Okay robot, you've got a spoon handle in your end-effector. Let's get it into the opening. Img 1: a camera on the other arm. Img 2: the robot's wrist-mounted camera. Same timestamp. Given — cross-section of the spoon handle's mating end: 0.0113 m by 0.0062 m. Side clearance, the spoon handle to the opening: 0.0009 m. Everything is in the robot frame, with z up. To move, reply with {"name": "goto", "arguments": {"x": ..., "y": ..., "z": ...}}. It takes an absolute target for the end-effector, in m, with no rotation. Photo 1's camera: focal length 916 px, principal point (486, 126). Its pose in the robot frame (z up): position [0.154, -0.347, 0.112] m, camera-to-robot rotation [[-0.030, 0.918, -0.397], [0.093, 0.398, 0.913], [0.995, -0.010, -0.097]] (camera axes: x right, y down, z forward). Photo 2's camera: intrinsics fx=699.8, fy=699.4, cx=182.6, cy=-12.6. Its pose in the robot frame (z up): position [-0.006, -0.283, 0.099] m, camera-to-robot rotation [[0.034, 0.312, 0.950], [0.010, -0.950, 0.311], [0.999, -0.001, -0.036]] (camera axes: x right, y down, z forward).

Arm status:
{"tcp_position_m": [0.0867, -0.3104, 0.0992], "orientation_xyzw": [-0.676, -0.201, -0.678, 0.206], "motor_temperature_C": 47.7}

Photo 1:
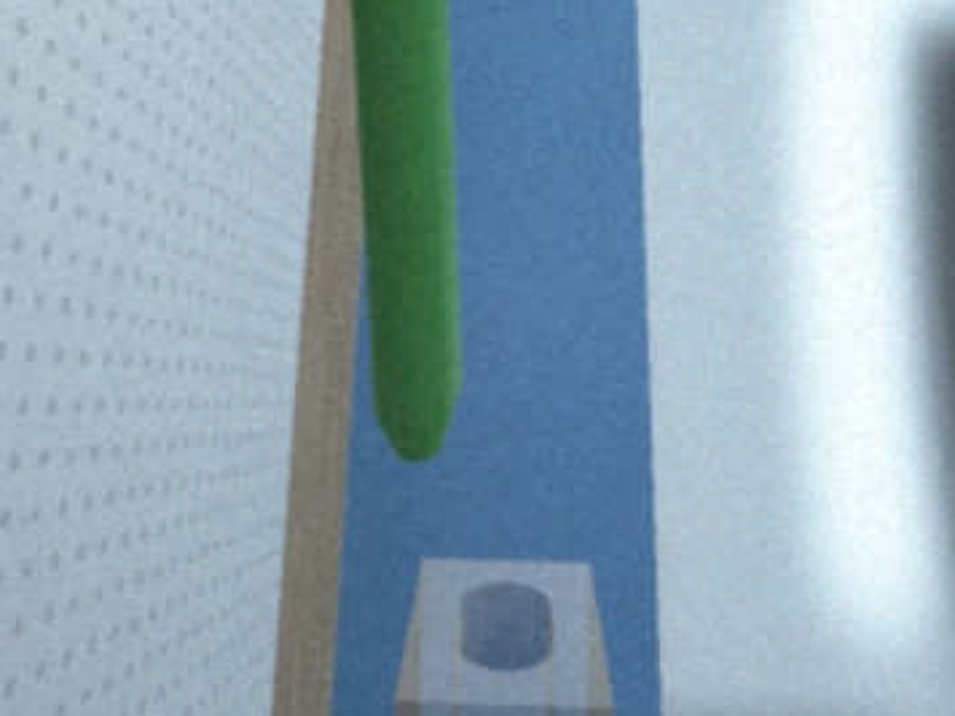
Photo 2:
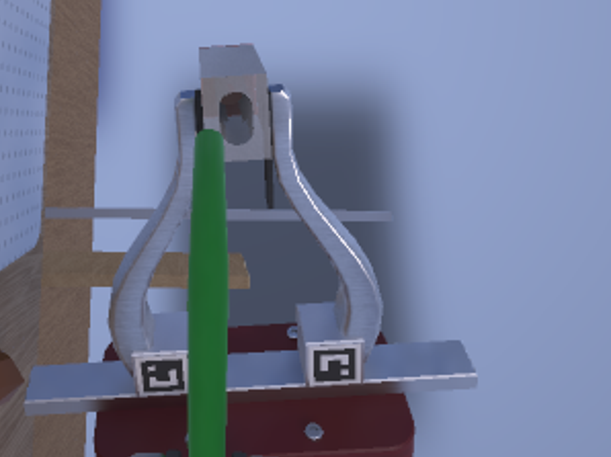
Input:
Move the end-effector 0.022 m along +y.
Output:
{"name": "goto", "arguments": {"x": 0.0867, "y": -0.2884, "z": 0.0992}}
